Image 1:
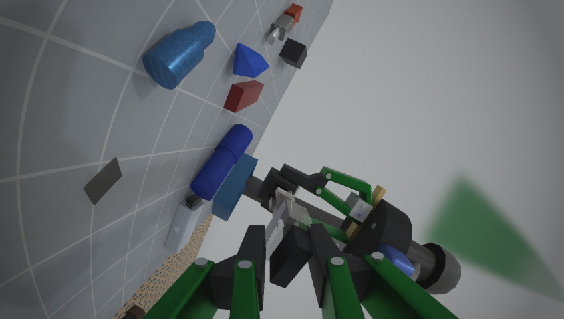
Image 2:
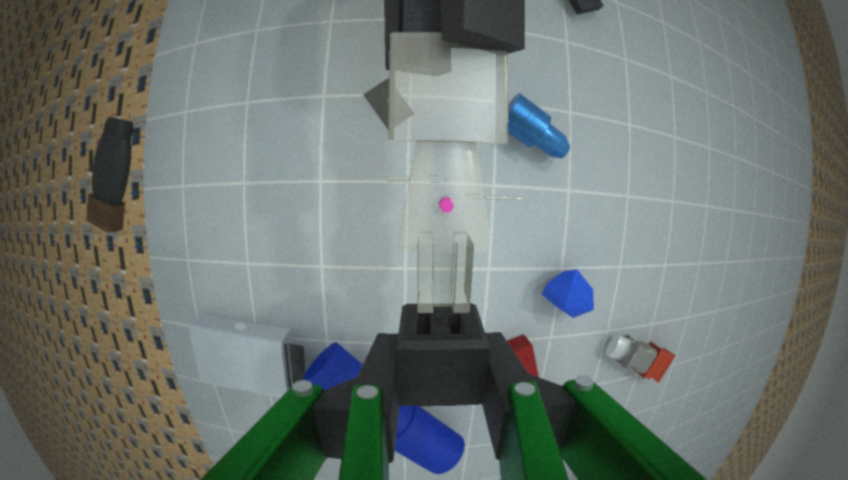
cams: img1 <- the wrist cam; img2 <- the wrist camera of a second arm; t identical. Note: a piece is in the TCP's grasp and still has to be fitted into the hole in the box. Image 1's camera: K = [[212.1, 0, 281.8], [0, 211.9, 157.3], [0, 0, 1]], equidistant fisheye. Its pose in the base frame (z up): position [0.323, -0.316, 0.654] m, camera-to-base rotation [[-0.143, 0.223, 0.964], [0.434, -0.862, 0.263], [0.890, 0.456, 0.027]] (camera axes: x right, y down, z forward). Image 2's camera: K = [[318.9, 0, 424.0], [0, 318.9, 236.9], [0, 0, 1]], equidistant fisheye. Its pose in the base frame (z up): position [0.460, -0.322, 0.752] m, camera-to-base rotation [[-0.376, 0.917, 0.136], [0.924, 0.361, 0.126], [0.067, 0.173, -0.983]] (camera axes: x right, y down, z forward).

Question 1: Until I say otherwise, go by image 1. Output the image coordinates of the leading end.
(281, 197)

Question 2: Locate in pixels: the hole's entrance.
(278, 194)

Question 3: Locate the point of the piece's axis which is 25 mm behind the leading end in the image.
(282, 210)

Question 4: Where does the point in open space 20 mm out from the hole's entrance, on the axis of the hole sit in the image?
(279, 203)

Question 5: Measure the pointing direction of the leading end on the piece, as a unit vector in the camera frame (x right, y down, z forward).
[-0.05, -0.15, 0.99]

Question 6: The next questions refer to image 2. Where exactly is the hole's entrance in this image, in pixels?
(439, 321)

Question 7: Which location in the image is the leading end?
(442, 302)

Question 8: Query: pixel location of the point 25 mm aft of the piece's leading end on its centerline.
(445, 210)

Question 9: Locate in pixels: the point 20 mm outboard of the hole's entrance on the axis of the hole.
(441, 255)

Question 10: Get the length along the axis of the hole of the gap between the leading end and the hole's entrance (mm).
7.2

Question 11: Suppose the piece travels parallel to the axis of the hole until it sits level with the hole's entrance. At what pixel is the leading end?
(441, 324)

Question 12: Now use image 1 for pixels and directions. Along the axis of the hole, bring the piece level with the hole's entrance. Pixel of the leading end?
(280, 194)

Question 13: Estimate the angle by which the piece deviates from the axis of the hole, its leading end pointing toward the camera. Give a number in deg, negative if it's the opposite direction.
-0.3

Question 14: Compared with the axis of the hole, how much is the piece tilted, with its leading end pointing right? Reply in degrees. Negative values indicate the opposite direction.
-0.8

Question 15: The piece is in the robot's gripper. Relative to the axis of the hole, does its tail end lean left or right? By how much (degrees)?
0.8° right

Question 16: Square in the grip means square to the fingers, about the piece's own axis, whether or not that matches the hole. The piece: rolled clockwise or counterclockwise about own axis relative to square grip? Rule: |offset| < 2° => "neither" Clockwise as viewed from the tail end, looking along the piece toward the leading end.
Clockwise

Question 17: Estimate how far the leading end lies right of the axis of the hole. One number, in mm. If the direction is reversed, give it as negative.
1.8

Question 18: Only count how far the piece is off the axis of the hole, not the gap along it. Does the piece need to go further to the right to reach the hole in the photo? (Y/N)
N
